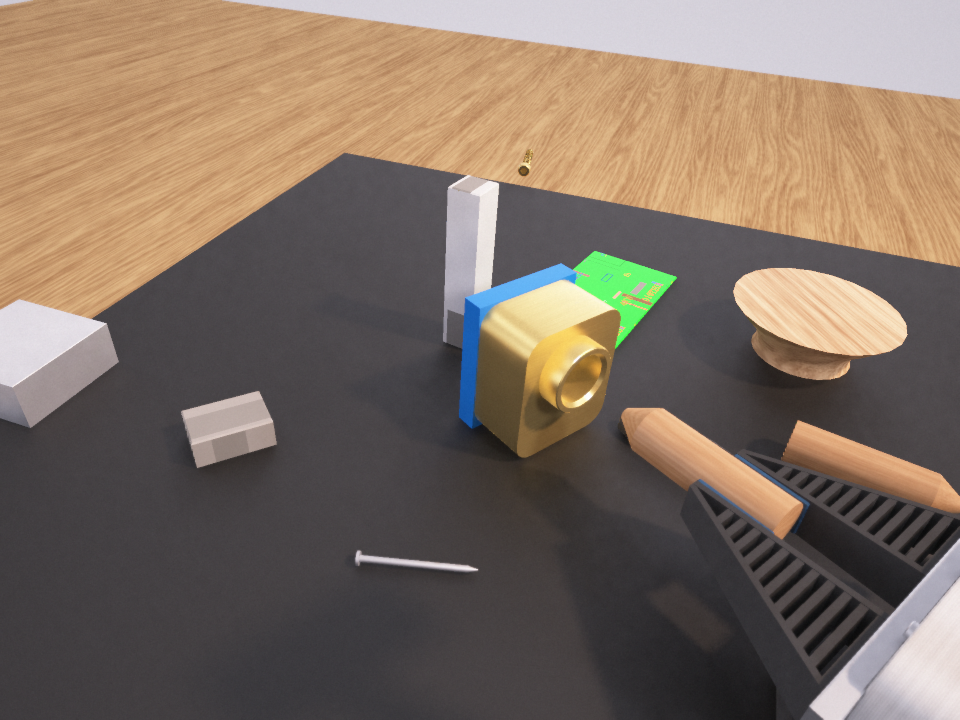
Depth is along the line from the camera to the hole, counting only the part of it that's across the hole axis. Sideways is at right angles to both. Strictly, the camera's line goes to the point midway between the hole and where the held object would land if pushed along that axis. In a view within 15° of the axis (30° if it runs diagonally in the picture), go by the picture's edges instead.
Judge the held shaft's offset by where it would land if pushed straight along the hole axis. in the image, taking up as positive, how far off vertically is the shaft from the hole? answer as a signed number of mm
-1 mm
